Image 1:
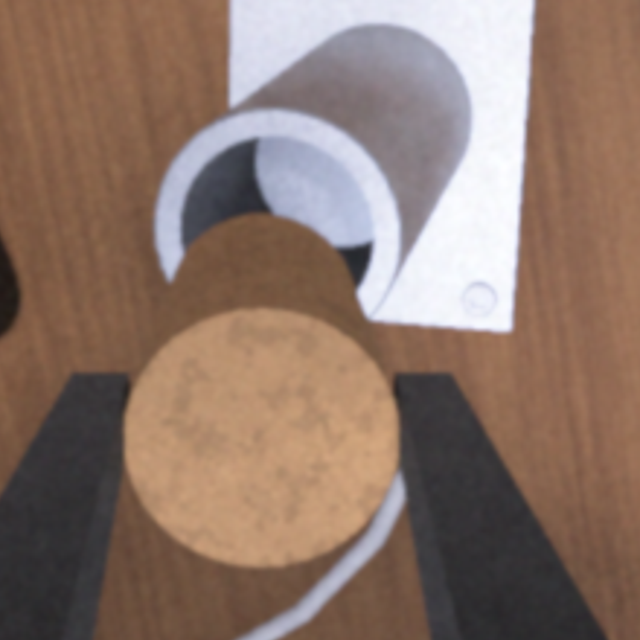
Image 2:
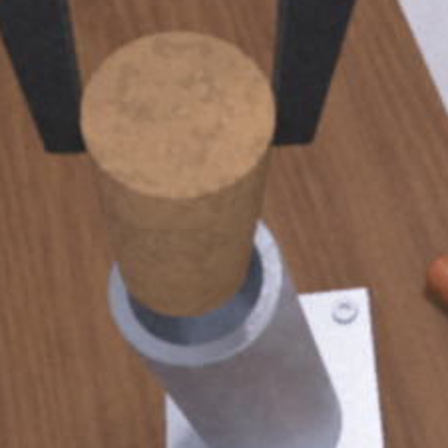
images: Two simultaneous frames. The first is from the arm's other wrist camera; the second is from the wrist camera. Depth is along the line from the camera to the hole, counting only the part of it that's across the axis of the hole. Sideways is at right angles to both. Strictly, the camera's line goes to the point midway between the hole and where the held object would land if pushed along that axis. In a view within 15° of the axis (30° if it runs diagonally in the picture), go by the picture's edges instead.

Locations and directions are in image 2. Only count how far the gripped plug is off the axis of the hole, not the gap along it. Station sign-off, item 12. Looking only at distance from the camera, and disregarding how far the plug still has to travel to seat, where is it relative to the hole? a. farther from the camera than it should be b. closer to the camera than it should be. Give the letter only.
b
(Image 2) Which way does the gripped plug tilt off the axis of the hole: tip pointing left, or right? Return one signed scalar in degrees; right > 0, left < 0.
-11
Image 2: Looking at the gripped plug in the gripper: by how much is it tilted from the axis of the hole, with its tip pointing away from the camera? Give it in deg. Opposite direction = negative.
6
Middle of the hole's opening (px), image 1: [276, 234]
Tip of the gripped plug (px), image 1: [261, 304]
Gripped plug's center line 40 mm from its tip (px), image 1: [261, 427]
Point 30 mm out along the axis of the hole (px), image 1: [218, 300]
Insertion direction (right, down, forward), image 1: [0.21, -0.32, 0.92]
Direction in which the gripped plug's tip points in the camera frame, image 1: [0.00, -0.34, 0.94]
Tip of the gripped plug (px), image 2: [183, 254]
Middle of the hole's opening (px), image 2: [194, 278]
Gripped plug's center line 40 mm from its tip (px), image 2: [178, 125]
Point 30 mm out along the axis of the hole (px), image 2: [150, 200]
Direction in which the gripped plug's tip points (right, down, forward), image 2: [0.02, 0.53, 0.85]
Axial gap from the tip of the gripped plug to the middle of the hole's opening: 0.018 m
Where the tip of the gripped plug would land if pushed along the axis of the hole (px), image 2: [207, 297]
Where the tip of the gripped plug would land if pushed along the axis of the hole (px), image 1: [292, 265]
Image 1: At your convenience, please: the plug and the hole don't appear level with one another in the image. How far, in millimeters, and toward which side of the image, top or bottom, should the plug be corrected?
Toward the top, 4 mm
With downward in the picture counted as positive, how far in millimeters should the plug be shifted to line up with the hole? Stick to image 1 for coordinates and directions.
-4 mm
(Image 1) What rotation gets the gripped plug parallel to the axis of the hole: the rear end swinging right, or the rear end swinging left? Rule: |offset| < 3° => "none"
Left
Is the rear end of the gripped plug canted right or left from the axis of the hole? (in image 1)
Right
